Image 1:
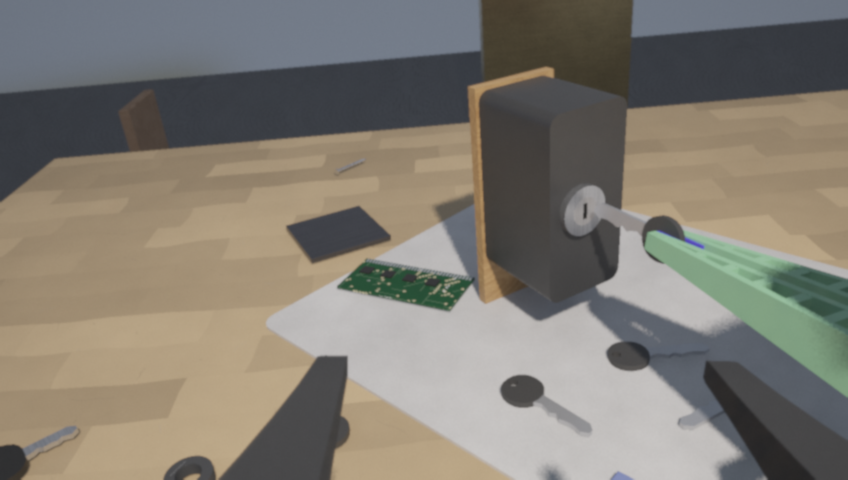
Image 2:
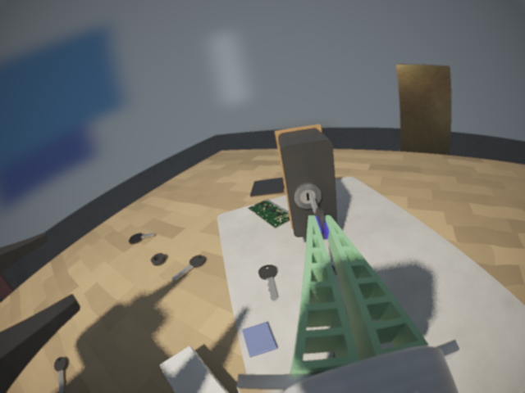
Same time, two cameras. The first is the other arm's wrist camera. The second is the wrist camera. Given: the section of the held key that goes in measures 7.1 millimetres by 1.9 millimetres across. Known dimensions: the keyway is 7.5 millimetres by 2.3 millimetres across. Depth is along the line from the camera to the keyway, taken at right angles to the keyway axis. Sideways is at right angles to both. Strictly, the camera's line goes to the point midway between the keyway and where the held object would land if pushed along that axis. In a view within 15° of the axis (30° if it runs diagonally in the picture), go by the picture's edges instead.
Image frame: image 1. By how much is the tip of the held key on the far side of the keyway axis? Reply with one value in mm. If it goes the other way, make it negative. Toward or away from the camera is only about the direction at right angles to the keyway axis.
0
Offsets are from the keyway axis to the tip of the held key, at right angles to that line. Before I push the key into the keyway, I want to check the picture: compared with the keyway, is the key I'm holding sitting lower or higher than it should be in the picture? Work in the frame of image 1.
higher
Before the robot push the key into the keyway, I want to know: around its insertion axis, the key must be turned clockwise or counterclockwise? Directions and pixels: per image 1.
Counterclockwise
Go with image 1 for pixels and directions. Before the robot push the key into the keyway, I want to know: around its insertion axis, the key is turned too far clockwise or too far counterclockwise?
Too far clockwise
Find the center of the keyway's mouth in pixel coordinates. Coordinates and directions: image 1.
x=585, y=211
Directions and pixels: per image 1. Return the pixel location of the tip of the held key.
x=596, y=208
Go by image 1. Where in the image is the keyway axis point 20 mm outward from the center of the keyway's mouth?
x=619, y=227
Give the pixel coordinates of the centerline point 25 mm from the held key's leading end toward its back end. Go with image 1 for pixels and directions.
x=640, y=229
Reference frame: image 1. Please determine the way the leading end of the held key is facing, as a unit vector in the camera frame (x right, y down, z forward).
[-0.51, -0.36, 0.78]
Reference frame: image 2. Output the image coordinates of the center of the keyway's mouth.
x=307, y=196
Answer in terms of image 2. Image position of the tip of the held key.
x=310, y=196
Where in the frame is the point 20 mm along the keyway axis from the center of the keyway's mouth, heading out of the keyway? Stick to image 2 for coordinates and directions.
x=311, y=208
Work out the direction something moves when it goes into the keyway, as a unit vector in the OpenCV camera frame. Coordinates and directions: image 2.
[0.02, -0.46, 0.89]
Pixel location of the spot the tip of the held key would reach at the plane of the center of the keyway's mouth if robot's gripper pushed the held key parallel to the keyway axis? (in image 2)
x=309, y=194
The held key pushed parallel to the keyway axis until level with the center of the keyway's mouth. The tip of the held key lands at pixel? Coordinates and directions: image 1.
x=588, y=205
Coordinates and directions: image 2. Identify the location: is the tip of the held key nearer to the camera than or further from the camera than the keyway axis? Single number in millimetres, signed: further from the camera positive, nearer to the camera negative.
-2
